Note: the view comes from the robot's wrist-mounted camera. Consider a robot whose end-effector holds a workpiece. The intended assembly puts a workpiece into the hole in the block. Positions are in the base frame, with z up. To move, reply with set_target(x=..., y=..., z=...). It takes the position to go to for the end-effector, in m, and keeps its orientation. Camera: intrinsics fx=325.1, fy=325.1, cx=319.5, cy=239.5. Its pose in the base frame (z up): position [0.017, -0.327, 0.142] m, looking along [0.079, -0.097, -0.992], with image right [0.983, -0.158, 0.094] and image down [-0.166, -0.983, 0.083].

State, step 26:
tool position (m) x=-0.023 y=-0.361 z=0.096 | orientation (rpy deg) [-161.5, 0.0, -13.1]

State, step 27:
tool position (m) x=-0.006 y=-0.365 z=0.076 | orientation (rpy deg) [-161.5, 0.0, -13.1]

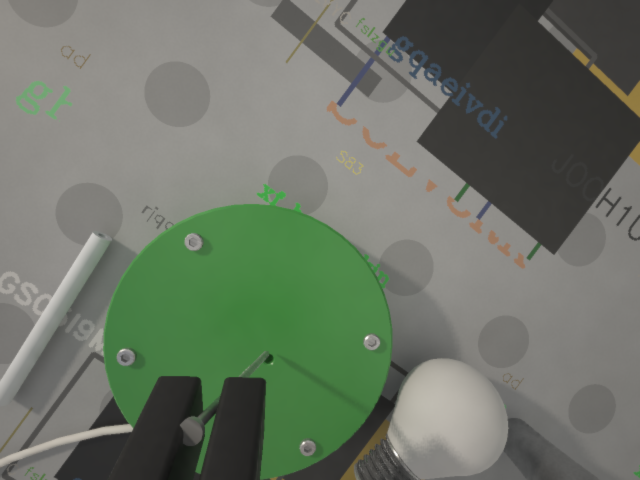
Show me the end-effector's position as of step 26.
x=-0.023 y=-0.361 z=0.096

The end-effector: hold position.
set_target(x=-0.006, y=-0.365, z=0.076)
